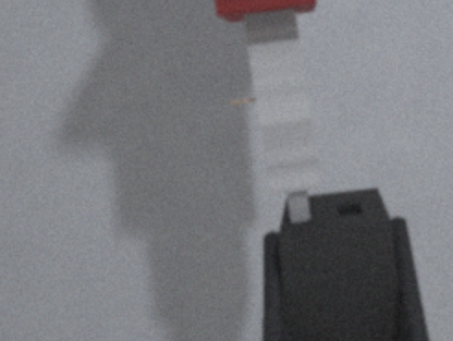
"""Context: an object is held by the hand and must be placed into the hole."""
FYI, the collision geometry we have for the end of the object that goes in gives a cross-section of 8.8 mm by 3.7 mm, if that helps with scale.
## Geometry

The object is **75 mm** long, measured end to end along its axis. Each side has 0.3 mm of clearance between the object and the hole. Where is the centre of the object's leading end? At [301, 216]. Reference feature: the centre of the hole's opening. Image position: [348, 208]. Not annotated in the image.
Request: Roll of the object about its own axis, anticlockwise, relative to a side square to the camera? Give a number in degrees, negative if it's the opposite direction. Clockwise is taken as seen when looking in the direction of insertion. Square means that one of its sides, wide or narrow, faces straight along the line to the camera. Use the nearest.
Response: -2

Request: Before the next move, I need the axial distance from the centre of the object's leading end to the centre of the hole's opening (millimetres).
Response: 0.2

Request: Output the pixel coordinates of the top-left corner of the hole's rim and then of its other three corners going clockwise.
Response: [338, 204], [357, 202], [360, 212], [339, 215]

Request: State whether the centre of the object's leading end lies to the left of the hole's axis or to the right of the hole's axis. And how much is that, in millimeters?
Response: 9.8 mm left

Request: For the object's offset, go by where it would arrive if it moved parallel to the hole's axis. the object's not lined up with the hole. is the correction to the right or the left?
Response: to the right

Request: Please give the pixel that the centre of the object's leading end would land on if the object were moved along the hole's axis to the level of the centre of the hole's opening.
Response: [301, 217]

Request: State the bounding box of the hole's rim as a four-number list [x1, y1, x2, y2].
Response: [338, 202, 360, 215]

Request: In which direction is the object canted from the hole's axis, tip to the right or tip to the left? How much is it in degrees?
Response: 3° right

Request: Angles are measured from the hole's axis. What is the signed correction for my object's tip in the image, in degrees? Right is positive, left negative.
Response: -3°

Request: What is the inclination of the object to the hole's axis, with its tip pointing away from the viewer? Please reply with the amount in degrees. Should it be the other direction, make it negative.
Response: -1

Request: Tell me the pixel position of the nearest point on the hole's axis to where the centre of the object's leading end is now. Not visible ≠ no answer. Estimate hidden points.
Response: [348, 207]

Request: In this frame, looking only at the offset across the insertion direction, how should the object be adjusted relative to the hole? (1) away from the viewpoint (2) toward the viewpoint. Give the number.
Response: 1

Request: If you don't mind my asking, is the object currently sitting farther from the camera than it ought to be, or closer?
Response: closer
